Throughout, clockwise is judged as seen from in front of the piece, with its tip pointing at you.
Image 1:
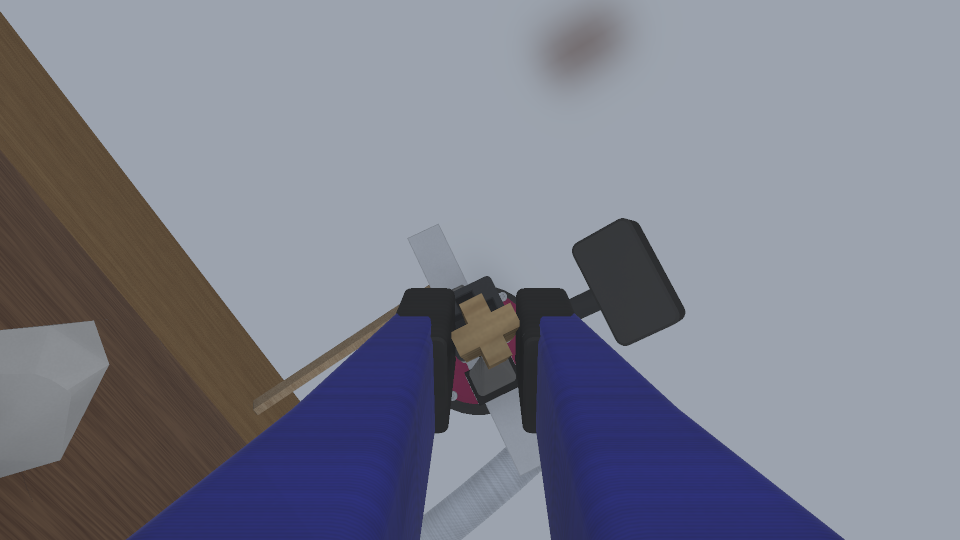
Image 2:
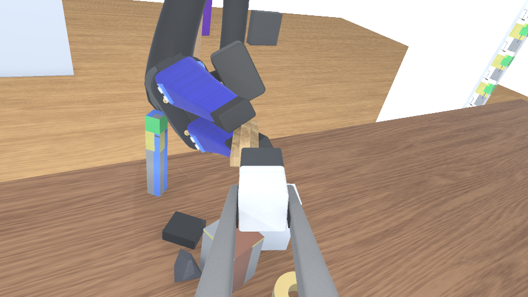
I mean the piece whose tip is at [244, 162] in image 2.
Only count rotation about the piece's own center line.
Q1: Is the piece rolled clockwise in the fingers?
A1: Yes
